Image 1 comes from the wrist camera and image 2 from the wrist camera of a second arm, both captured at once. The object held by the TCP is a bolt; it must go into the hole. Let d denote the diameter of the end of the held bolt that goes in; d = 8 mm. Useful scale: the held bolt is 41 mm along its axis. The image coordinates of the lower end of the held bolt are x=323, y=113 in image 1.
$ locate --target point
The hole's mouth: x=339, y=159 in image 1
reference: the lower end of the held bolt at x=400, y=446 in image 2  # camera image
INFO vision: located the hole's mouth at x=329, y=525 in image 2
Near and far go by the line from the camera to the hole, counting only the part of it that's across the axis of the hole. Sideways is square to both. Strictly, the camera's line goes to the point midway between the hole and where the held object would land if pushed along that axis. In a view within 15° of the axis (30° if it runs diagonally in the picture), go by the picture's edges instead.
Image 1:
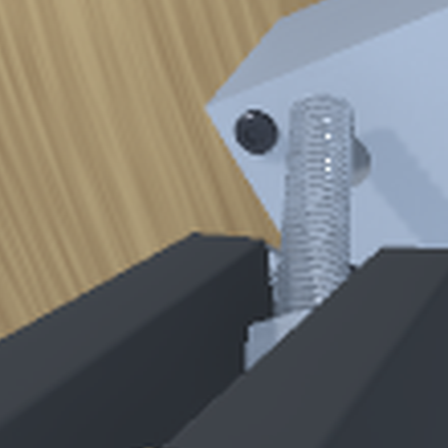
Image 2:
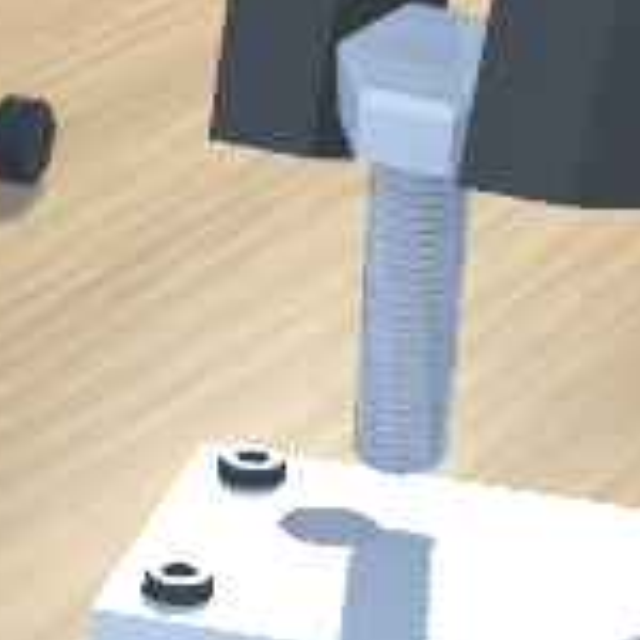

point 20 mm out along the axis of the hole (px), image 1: x=294, y=240
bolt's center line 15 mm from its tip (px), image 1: x=317, y=205
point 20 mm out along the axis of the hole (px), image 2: x=352, y=297
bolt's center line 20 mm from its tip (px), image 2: x=414, y=265
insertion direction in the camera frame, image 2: [-0.01, 0.89, 0.46]
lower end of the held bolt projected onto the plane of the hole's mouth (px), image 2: x=395, y=496
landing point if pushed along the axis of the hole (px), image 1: x=333, y=97
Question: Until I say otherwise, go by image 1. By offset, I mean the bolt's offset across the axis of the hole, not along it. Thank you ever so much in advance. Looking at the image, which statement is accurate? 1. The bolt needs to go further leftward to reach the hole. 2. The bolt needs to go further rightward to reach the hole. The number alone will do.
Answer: 2
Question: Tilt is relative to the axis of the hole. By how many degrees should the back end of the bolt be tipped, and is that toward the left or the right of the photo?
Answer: 19.3°, toward the left.
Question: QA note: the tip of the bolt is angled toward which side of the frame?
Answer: Left
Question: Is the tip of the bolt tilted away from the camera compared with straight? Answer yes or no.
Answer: no
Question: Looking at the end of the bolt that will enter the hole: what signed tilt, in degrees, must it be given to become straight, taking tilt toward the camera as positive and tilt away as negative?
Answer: -10.2°
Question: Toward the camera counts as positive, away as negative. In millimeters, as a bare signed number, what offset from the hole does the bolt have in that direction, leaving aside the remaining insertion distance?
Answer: 7.5
